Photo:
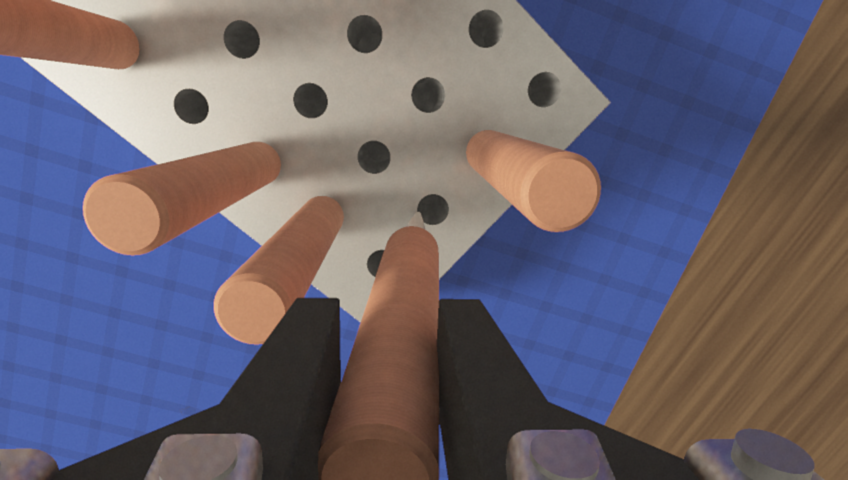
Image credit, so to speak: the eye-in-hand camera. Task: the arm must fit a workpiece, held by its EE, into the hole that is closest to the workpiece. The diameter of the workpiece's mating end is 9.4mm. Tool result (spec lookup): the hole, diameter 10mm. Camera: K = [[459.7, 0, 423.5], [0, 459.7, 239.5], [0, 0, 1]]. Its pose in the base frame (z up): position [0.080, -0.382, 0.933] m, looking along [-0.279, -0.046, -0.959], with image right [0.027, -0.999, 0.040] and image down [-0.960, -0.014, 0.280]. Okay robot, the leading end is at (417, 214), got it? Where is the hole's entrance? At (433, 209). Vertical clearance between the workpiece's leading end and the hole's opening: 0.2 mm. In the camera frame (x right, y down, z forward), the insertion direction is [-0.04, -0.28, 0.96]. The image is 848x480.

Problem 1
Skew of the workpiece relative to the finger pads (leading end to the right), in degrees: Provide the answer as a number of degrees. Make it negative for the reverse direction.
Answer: 5
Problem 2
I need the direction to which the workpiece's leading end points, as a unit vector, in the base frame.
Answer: [0.04, -0.07, -1.00]
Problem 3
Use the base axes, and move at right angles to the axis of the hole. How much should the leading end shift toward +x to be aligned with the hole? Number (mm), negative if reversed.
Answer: 1.6
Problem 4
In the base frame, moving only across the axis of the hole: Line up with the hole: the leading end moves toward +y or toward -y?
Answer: -y
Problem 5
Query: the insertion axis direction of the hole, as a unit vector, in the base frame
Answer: [0.00, 0.00, -1.00]
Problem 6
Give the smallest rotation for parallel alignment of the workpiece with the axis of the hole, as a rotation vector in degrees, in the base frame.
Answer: [4, 2, 0]
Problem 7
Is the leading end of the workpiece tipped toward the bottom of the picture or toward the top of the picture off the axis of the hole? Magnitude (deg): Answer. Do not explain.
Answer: 2° up
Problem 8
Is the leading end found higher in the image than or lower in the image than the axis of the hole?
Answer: lower
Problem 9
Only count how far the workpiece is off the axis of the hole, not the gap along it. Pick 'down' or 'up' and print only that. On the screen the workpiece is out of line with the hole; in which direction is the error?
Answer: down
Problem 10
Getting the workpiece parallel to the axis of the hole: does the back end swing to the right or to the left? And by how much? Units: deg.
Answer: 4° right
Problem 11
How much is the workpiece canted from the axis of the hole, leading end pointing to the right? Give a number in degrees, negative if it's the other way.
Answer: 4
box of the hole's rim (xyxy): [417, 194, 448, 225]
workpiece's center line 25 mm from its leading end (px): (413, 239)
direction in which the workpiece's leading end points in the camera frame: [0.03, -0.32, 0.95]
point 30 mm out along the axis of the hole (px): (440, 235)
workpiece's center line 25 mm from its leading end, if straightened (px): (420, 236)
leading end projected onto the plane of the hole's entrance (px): (417, 214)
